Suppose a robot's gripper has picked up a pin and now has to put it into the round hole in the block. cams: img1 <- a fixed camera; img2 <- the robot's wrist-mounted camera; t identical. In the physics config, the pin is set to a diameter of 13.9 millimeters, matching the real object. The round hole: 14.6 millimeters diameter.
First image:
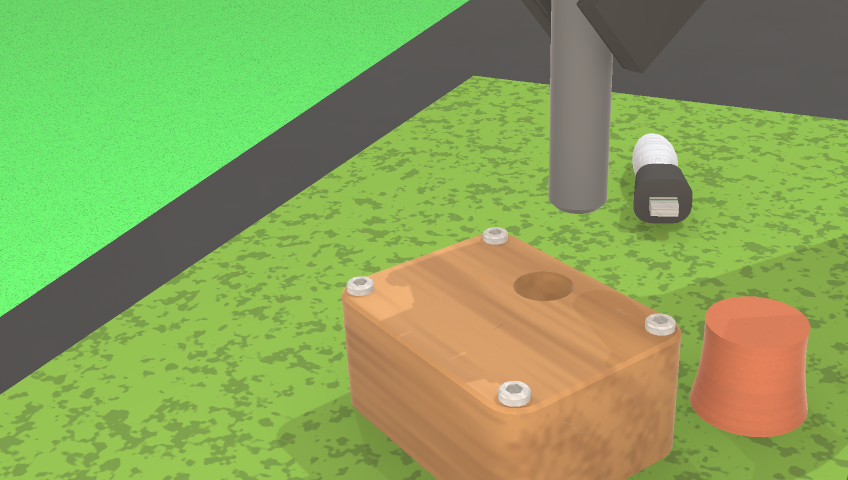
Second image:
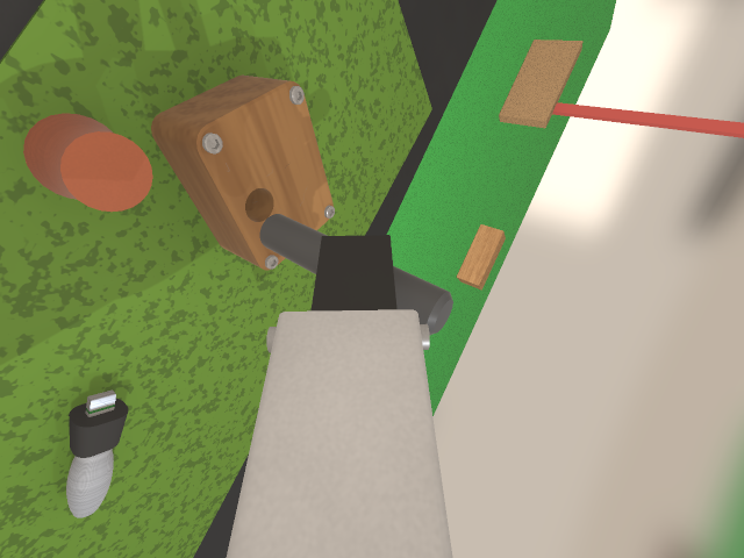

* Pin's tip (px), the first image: (577, 205)
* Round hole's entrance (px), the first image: (543, 285)
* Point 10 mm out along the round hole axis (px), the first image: (543, 249)
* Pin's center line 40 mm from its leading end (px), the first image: (582, 39)
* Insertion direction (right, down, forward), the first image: [0.04, 0.89, 0.45]
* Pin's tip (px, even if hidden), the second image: (272, 230)
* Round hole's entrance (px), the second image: (260, 205)
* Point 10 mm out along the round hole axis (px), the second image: (275, 211)
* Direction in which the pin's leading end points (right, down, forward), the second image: [-0.79, -0.39, 0.47]
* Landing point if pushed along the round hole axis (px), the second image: (241, 216)
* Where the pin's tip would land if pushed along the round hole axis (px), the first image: (575, 275)
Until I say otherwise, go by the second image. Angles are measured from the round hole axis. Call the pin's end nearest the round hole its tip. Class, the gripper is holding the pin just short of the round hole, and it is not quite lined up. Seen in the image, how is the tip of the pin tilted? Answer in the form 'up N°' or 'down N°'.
up 2°
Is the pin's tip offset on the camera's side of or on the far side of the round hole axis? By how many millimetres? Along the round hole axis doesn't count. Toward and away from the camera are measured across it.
Camera's side, 6.6 mm
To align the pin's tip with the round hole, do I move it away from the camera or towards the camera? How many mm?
Away, 6.6 mm
